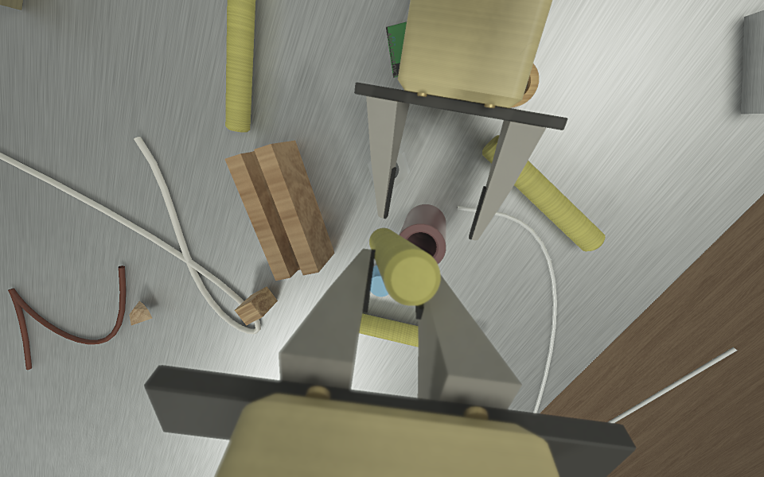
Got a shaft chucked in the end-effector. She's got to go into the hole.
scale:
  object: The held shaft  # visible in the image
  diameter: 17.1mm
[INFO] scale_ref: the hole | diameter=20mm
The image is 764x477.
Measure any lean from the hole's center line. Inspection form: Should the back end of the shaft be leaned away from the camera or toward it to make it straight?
The back end should be leaned 18.9° away from the camera.
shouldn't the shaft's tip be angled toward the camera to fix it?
yes
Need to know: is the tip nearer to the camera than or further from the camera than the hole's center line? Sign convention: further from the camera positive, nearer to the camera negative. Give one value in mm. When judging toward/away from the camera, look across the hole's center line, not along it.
-0.4
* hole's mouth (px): (420, 247)
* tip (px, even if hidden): (383, 241)
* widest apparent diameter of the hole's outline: 32 px
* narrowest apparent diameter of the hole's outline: 29 px
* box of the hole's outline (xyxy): [405, 232, 436, 261]
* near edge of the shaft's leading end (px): (386, 231)
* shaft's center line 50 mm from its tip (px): (392, 253)
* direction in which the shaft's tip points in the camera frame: [-0.08, -0.10, 0.99]
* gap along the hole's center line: 11.7 mm
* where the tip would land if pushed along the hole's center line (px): (386, 235)
